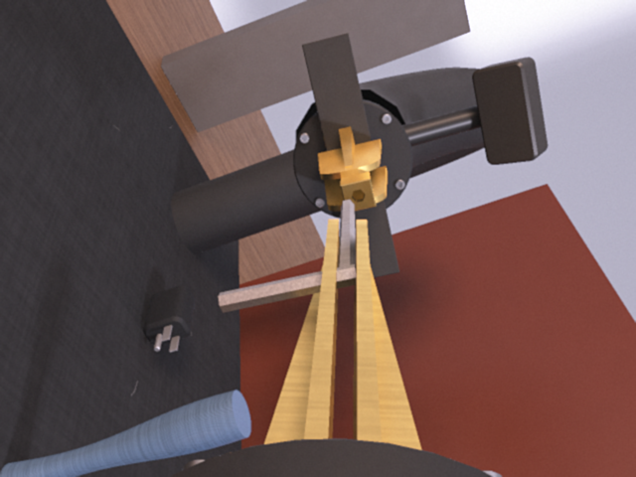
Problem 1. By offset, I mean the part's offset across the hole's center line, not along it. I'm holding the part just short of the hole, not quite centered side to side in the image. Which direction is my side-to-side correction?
Rightward.
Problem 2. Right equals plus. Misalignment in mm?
-3.7 mm
